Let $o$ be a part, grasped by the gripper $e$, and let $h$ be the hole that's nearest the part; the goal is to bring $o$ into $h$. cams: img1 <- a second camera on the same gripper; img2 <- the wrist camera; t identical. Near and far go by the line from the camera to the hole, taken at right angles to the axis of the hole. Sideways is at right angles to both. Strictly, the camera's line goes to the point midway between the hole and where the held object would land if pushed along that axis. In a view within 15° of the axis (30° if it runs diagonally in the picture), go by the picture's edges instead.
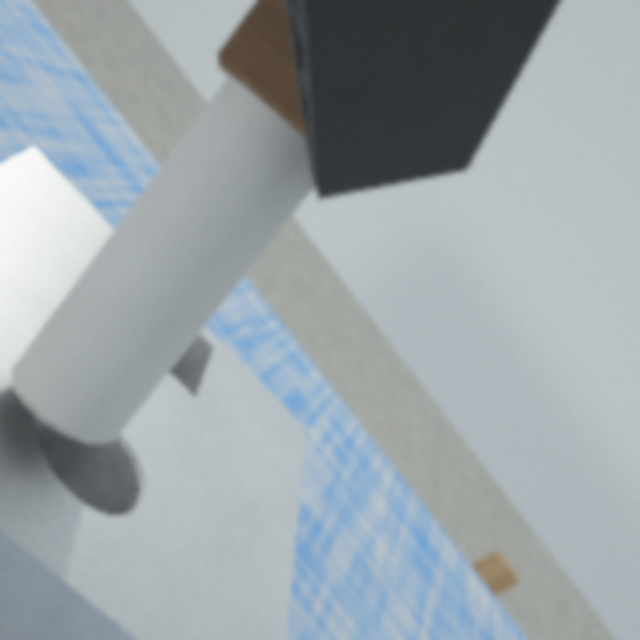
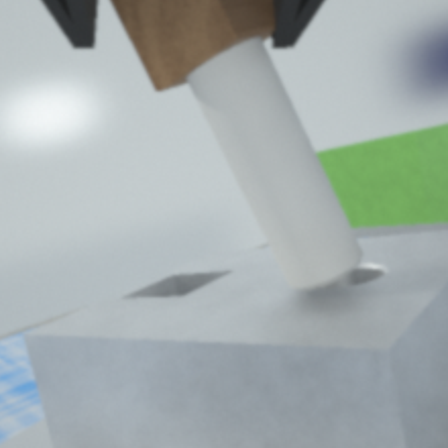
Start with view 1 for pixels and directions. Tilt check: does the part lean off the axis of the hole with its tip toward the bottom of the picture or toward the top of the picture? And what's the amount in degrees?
down, 12°
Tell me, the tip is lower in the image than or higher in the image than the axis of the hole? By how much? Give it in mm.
higher, 6.9 mm
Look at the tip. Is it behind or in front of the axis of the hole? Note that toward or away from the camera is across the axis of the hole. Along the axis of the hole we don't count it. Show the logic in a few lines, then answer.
View 1: tip at (61, 408), hole at (94, 457)
View 2: tip at (327, 273), hole at (341, 276)
Let g be the gap along the axis, d the offset away from view 1's camera, and s the offset downward in view 1
s ≈ -6.9 mm
In view 1 it looks 0.8 mm out along the axis: 0.84 g + 0.53 d + 0.02 s = 0.8
In view 2 it looks -2.3 mm across the axis (right is positive): -0.8 d + 0.59 s = -2.3
Solving: g = 2.5 mm, d = -2.2 mm
=> in front
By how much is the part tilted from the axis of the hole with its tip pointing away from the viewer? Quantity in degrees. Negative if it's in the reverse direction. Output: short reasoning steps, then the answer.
If it were straight, the part would be seen about 58° from end-on
It's seen about 68° from end-on
Its back end leans 68 - 58 = 10° away from the viewer, so its tip points toward the viewer
=> -10
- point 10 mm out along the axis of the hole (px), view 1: (151, 411)
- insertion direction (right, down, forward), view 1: [-0.77, 0.56, 0.30]
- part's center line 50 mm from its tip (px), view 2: (200, 13)
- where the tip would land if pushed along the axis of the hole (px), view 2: (330, 287)
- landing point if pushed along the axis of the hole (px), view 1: (46, 421)
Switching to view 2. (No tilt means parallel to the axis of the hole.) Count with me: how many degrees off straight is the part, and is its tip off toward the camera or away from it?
4 degrees, away from the camera.
